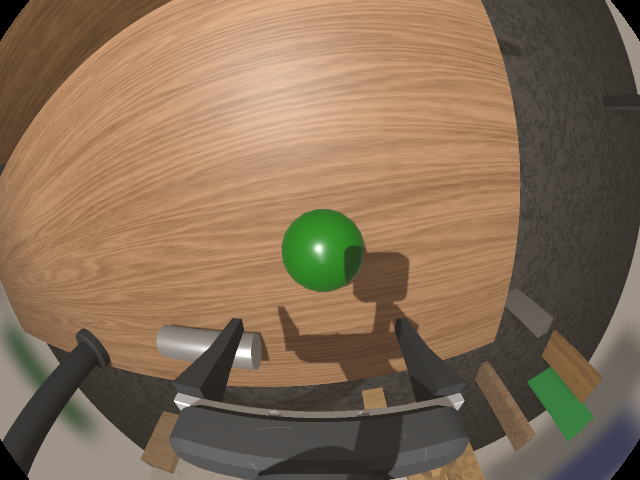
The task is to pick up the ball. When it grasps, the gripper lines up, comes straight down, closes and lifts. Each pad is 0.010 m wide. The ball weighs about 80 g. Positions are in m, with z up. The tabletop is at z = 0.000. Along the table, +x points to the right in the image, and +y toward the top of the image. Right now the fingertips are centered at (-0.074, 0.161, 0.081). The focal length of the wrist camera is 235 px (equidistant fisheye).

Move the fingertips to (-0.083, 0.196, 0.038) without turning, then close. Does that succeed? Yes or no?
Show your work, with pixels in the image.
Open fingertips: (240, 252) and (373, 252)
Their height above the table: 0.038 m
Way in: clear.
The fingers overlap it by 0.025 m from their tips.
Width at the pads: 0.060 m
Once gripped, the pads press on it about 10° from head-on.
Weight: about 80 g
Center of mass: (323, 250), 0.001 m horizontally from the middle of where it's gripped
The pads can hold that.
Answer: Yes

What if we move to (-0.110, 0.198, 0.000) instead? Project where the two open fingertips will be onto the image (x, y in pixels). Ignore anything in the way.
(226, 235) and (334, 235)

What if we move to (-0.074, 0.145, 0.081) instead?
(246, 341) and (391, 341)

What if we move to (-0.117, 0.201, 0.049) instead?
(195, 250) and (330, 251)

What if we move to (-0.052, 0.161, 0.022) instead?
(285, 282) and (399, 281)
